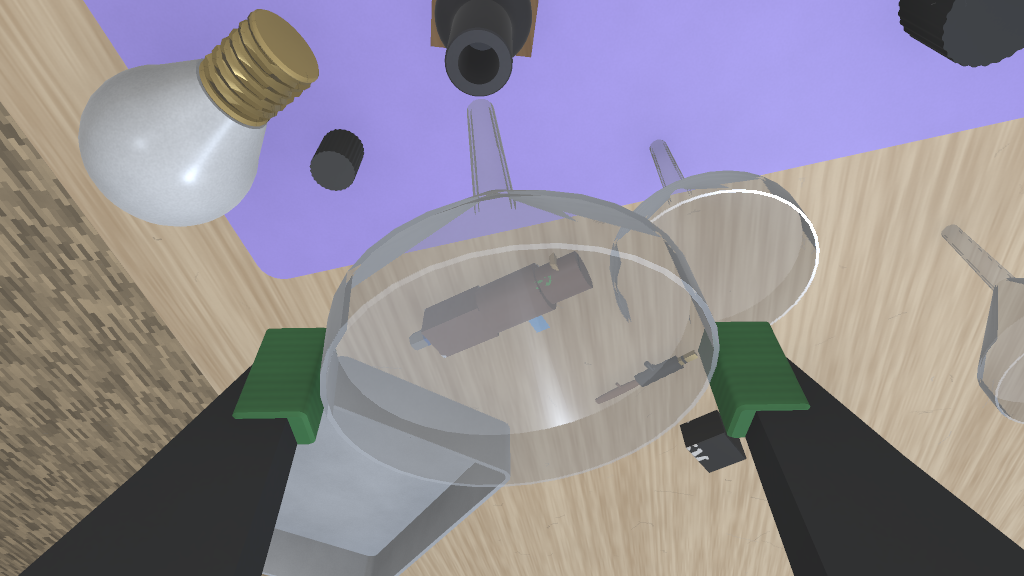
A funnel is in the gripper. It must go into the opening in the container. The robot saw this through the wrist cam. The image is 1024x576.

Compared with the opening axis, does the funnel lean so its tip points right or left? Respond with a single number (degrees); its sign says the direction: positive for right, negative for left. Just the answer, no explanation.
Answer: -7

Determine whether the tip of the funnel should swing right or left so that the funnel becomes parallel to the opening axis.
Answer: right

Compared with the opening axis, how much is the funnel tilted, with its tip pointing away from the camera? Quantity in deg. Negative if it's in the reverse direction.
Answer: -5

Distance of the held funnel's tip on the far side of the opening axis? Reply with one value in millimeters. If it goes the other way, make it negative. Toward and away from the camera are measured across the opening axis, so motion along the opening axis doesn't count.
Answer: 7

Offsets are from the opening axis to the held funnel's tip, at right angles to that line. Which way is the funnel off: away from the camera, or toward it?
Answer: away

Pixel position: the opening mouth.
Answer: [478, 63]

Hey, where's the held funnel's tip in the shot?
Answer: [480, 111]

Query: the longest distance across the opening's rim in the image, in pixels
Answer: 42

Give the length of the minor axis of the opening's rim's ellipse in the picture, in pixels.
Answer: 41

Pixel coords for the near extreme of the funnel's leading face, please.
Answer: [482, 98]

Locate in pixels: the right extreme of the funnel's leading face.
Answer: [494, 112]

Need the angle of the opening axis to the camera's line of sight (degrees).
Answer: 19

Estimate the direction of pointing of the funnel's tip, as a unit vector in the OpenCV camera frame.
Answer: [-0.10, -0.71, 0.70]

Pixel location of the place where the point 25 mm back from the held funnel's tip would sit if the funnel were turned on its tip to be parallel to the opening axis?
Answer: [476, 160]

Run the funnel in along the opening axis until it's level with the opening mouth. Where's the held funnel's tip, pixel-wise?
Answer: [482, 93]
